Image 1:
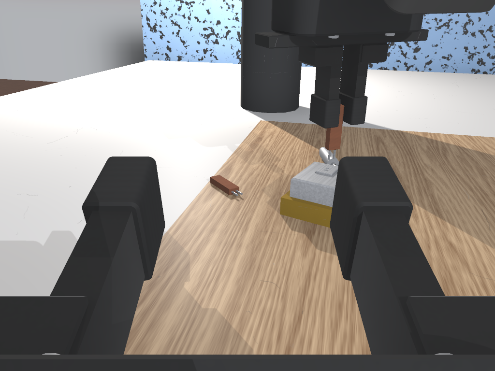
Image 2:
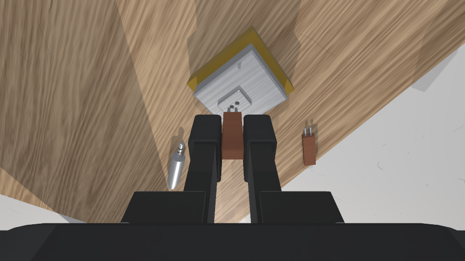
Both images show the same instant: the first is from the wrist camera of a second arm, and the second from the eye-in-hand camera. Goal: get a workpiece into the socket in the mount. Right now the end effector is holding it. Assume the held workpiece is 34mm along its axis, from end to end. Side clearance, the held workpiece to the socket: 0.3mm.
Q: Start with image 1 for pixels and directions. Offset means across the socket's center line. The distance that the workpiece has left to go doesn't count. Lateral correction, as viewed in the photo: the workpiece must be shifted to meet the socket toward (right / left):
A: Left
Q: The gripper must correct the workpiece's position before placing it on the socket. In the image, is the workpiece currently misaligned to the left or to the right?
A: To the right
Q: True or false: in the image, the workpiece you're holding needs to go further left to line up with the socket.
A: True
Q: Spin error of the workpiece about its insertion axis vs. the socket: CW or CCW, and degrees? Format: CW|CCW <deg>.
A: CW 38.5
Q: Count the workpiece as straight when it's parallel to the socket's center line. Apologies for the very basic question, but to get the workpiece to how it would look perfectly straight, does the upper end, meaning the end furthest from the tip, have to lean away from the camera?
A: Yes
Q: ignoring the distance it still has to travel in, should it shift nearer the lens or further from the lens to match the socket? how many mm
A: further from the lens, 1.6 mm
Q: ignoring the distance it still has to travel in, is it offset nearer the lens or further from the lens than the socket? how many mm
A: nearer the lens, 1.6 mm
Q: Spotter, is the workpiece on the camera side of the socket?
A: Yes
